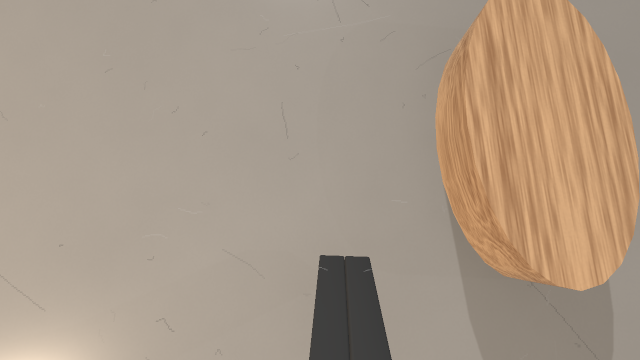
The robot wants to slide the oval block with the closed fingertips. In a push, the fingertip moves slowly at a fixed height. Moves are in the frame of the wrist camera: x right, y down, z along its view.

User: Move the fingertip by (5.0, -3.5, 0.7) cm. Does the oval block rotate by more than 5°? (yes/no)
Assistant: no

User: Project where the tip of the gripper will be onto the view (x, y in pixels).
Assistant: (488, 162)

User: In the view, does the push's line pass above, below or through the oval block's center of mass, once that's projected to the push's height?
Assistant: Through it
